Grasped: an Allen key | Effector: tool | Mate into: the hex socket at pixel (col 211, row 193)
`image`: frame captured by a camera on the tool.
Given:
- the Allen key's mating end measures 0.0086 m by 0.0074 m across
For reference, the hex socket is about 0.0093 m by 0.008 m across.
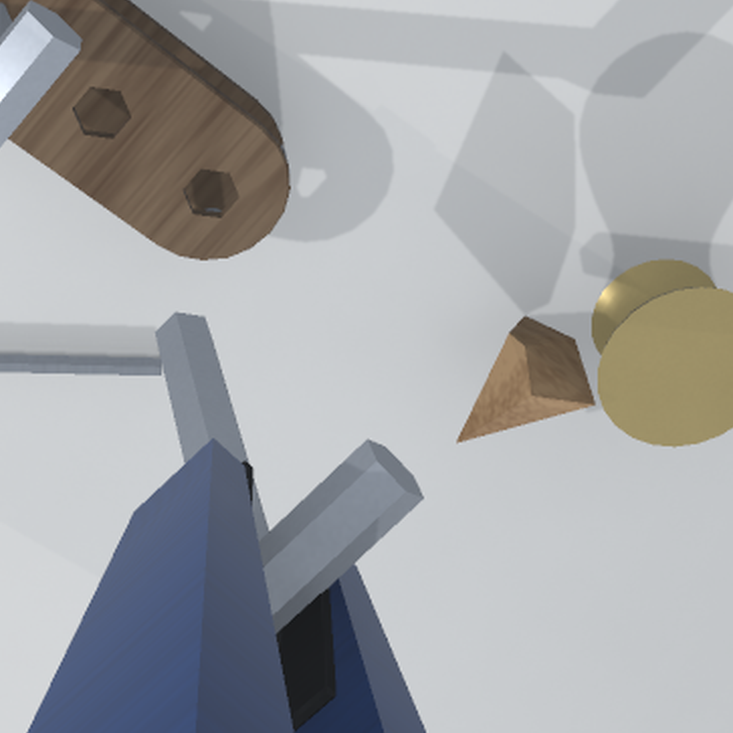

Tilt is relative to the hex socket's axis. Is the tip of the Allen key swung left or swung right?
It's swung left.

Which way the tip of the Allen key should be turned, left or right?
It should be turned to the right.

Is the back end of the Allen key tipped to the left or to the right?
right

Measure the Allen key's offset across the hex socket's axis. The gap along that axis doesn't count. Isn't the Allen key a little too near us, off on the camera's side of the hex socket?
No

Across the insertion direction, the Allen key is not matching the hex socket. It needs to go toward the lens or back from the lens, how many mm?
Toward the lens, 7 mm.

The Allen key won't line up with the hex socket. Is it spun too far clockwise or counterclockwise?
It's spun 5° too far clockwise.

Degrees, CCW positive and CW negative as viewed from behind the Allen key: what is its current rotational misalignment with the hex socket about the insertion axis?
-5°

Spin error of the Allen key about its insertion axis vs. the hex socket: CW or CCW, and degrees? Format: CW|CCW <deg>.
CW 5

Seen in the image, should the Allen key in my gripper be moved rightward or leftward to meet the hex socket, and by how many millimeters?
Rightward, 6 mm

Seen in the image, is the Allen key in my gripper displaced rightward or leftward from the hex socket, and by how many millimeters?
Leftward, 6 mm
